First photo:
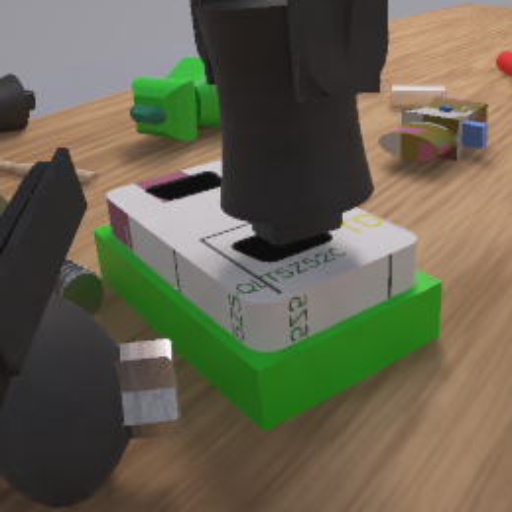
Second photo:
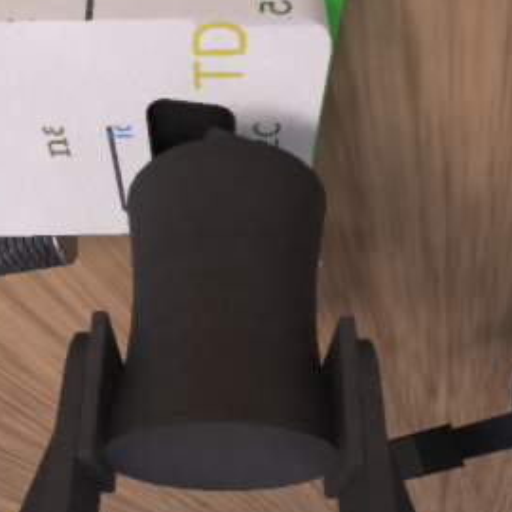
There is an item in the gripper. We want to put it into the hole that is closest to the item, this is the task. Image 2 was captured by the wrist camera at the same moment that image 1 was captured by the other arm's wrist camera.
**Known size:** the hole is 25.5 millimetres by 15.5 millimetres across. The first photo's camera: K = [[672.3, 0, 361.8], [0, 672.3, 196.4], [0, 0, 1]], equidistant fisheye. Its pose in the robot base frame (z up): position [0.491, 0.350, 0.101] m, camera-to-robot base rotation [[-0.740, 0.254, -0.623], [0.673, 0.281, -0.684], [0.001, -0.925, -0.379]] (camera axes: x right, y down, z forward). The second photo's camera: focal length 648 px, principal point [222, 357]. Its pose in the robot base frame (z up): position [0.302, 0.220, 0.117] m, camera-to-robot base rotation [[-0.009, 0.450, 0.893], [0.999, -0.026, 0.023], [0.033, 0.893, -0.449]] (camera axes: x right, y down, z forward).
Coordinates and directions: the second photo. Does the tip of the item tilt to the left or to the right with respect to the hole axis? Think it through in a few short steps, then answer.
Tip at [226, 171]
50 mm back along its center line: [221, 415]
If it were straight, that would be at [238, 411]
The difference has a component of 16.8 px to the left
At about 6.24 px/mm, that's 16.8 / 6.24 = 2.7 mm
Its rear end leans asin(2.7 / 50) = 3° that way, so its tip points to the right
Final answer: Right

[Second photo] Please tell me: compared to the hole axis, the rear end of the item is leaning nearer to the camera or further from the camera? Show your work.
If it were straight, the item would be seen about 47° from end-on
It's seen about 49° from end-on
Its rear end leans 49 - 47 = 2° further from the camera, so its tip points nearer to the camera
Final answer: Further

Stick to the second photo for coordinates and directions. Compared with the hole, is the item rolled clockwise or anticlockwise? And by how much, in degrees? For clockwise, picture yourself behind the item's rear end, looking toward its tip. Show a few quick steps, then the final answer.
Across its tip, its midline runs from [196, 166] to [256, 176]
Matched to the hole, that would run from [196, 171] to [257, 172]
So it's rolled about 12° clockwise
Final answer: 12° clockwise

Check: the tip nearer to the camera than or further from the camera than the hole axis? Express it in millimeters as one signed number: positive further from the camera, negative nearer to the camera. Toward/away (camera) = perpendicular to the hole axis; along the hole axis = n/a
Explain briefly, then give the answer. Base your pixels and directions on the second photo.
The second photo: tip at [226, 171], hole at [192, 152]
The first photo: tip at [300, 229], hole at [285, 240]
Let g be the gap along the axis, d the offset away from the second photo's camera, and s the offset to the right in the second photo
s ≈ 6.6 mm
In the second photo it looks 3.6 mm out along the axis: 0.72 g + 0.7 d - 0.02 s = 3.6
In the first photo it looks 2.7 mm out along the axis: 0.9 g - 0.26 d - 0.35 s = 2.7
Solving: g = 5.5 mm, d = -0.3 mm
Final answer: -0.3
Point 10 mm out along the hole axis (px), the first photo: [283, 205]
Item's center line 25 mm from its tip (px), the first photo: [291, 134]
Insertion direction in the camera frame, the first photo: [0.00, 0.93, 0.38]
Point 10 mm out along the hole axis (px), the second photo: [193, 191]
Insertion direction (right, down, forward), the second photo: [-0.03, -0.89, 0.45]
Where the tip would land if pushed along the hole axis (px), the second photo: [225, 150]
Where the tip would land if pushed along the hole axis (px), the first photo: [301, 248]
